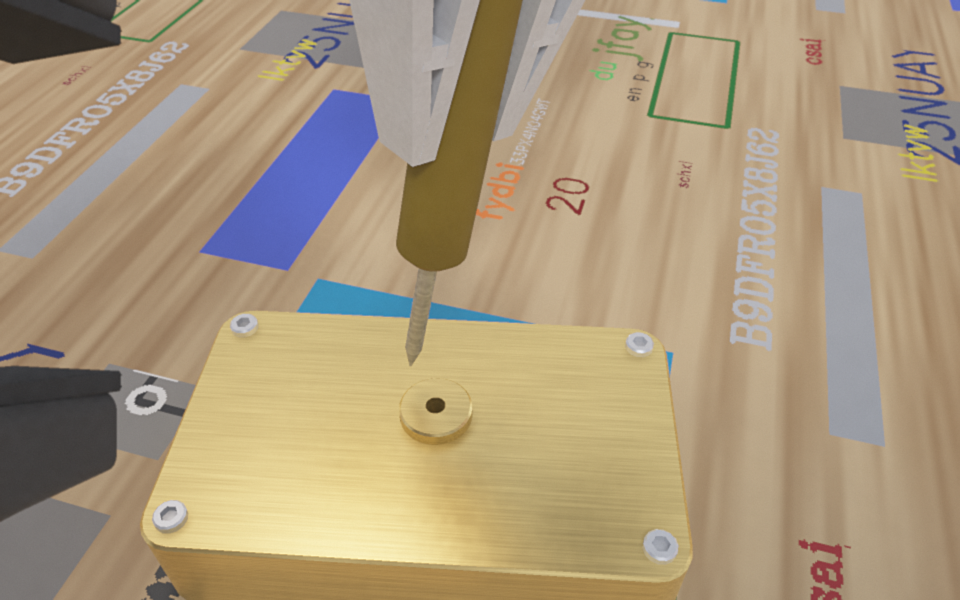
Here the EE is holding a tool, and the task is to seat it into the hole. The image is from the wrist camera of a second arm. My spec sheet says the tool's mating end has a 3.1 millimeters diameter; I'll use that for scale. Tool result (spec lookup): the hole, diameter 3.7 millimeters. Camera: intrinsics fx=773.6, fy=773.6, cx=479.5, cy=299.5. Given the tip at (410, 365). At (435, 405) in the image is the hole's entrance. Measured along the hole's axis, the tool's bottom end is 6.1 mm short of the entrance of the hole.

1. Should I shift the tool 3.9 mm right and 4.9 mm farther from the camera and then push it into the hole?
No. That move goes the wrong way. Tilt the tool's upper end 11 degrees left and 4 degrees closer to the camera, pivoting on its tip. Move the tool 3.9 mm right and 4.9 mm closer to the camera. Then slide it straight in.
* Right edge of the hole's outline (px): (445, 404)
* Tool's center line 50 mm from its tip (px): (454, 119)
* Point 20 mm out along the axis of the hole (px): (430, 331)
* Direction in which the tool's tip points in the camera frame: [-0.18, 0.75, 0.64]
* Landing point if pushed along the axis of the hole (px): (412, 386)
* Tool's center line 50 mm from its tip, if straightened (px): (386, 129)
